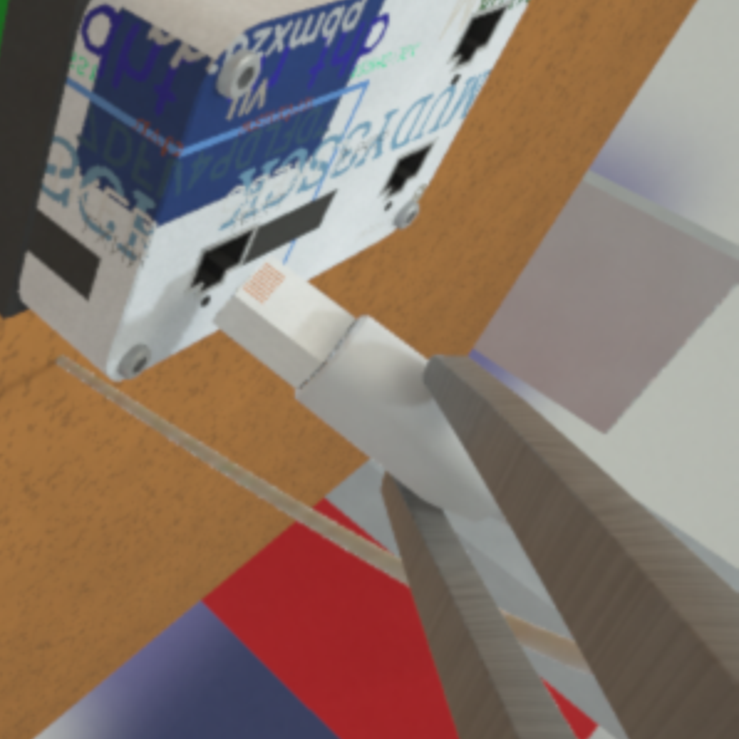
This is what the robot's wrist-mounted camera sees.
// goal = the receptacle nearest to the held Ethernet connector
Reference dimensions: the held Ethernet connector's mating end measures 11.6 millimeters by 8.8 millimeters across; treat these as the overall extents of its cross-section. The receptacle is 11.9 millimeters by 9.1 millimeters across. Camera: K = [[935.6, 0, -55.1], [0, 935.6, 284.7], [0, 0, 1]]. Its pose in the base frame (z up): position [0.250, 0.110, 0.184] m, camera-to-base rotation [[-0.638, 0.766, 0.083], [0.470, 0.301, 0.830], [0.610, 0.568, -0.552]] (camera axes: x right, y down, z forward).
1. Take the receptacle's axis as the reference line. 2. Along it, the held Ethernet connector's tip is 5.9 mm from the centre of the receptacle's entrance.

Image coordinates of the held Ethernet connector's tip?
x=239, y=287
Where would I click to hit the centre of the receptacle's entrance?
x=222, y=258
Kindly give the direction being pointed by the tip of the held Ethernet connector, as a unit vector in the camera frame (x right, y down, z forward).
[-0.73, -0.63, 0.26]
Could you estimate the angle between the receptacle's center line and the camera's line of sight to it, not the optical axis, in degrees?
68 deg
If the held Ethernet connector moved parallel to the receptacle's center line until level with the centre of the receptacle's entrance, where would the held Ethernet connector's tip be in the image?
x=208, y=264
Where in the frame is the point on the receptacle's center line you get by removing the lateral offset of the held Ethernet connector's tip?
x=253, y=280
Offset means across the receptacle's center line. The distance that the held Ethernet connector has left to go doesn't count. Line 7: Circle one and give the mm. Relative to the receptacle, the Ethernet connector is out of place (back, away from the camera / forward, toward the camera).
Forward, toward the camera, 2.7 mm
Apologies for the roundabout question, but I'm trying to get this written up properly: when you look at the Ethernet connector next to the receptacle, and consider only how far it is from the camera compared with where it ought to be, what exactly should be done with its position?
Move it farther from the camera
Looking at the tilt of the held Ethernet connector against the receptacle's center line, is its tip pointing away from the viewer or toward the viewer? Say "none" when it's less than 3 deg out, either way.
Toward
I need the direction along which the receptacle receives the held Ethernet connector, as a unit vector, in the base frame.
[0.00, 0.00, -1.00]
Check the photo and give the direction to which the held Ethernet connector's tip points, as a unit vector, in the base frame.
[0.01, -0.32, -0.95]
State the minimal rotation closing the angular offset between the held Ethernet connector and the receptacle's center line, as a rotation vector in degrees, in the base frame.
[18, 0, 0]
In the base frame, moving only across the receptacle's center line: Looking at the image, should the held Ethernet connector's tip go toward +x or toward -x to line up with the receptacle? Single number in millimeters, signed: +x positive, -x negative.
-2.2
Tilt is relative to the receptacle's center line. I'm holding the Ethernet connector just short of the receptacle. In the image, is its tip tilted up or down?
Up
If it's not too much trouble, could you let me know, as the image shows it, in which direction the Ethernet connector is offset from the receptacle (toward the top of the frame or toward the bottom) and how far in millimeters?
Toward the bottom of the frame, 1.9 mm
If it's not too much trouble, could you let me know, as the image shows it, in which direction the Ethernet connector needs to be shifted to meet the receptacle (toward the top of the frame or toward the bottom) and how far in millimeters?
Toward the top of the frame, 1.9 mm
